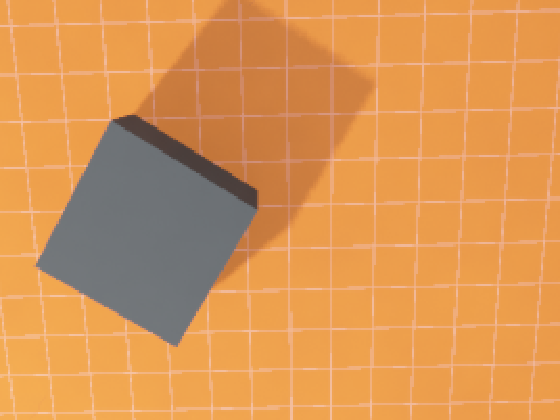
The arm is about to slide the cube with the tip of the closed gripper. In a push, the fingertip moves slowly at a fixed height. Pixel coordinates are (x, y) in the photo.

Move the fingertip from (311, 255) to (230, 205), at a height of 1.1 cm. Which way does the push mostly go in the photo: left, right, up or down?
left

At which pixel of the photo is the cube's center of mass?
(154, 225)

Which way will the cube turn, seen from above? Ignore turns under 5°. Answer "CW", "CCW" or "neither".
CCW
